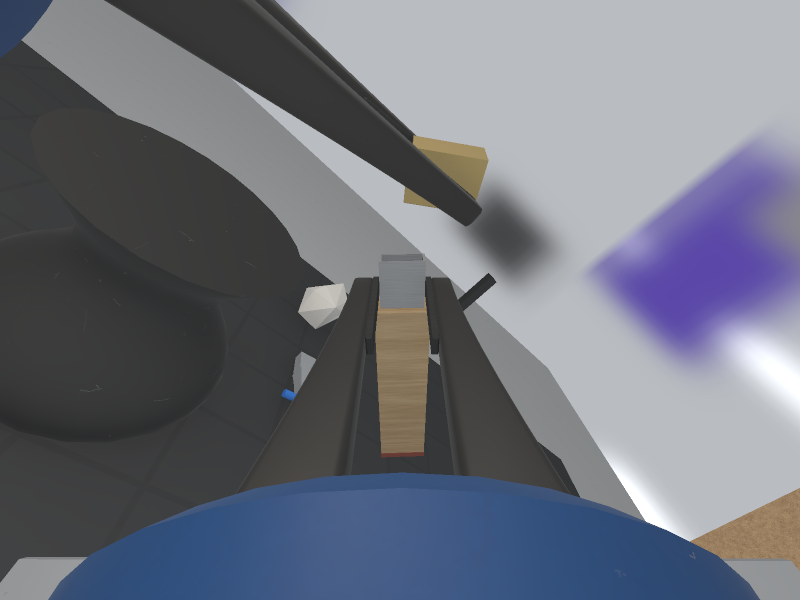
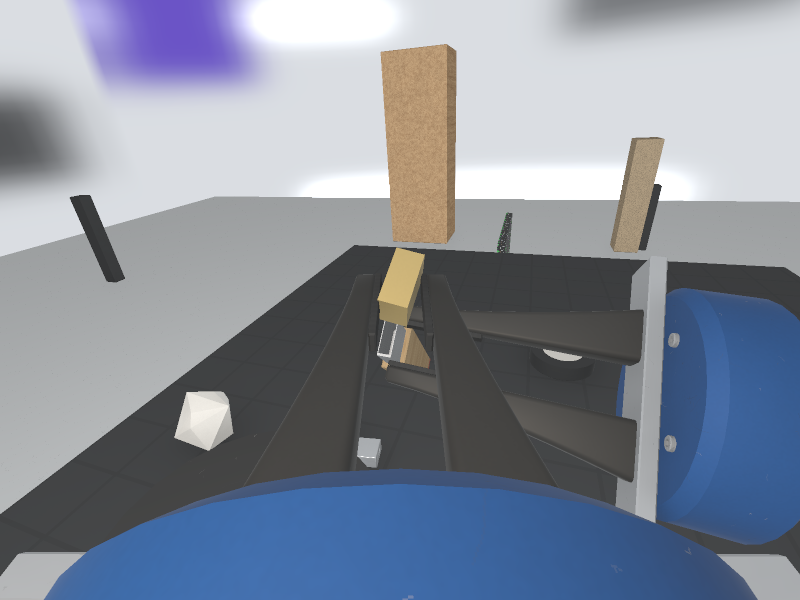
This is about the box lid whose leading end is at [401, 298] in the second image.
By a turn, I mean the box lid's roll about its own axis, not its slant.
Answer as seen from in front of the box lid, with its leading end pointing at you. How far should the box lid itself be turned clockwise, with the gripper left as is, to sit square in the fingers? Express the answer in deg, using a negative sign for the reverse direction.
17
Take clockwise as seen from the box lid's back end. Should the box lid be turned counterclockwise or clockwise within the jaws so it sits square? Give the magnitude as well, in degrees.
counterclockwise, 17 deg
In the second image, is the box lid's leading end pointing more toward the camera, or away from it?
away
